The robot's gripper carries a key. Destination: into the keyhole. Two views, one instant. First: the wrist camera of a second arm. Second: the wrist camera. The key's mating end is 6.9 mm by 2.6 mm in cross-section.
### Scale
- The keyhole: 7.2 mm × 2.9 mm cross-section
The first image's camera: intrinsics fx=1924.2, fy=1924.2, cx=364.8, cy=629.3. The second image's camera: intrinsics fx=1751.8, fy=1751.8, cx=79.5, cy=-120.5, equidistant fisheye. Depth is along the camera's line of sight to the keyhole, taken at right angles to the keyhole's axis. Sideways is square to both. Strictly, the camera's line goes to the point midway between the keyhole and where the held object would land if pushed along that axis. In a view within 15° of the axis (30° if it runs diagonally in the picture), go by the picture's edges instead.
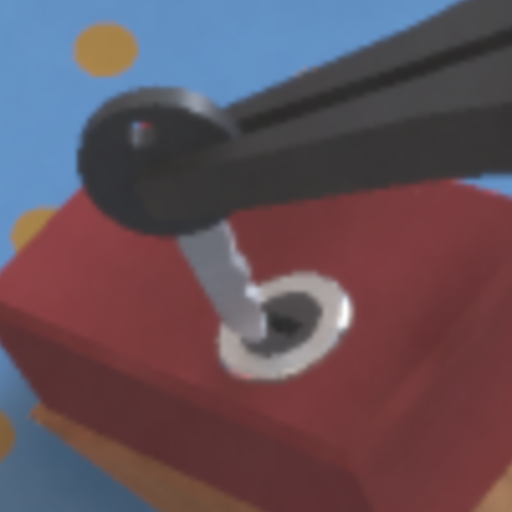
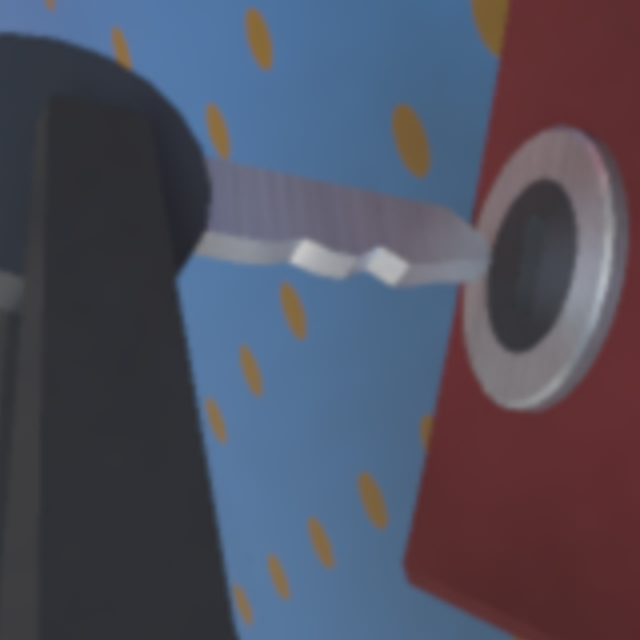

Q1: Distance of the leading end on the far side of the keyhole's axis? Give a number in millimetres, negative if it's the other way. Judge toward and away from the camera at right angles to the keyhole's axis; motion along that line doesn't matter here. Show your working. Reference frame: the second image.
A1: The second image: leading end at [480, 260], keyhole at [530, 265]
The first image: leading end at [259, 333], keyhole at [280, 324]
Let g be the gap along the axis, d the offset away from the second image's camera, and s the offset downward in the second image
s ≈ 0.3 mm
In the second image it looks 3.7 mm out along the axis: 0.88 g + 0.48 d = 3.7
In the first image it looks -3.4 mm across the axis (right is positive): -0.9 d + 0.44 s = -3.4
Solving: g = 2.1 mm, d = 3.9 mm
Final answer: 3.9
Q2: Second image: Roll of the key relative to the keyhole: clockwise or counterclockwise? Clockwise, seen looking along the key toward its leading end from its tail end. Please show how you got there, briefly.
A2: Across its leading end, its midline runs from [478, 249] to [482, 271]
Matched to the keyhole, that would run from [483, 246] to [478, 274]
So it's rolled about 40° counterclockwise
Final answer: Counterclockwise
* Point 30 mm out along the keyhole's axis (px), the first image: [198, 173]
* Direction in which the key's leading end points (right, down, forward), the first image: [0.34, 0.56, 0.75]
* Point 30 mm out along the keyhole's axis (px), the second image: [139, 187]
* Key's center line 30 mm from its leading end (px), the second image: [94, 182]
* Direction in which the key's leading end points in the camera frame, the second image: [0.95, 0.24, 0.20]
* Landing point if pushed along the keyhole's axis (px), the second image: [504, 265]
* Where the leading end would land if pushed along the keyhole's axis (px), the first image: [265, 343]
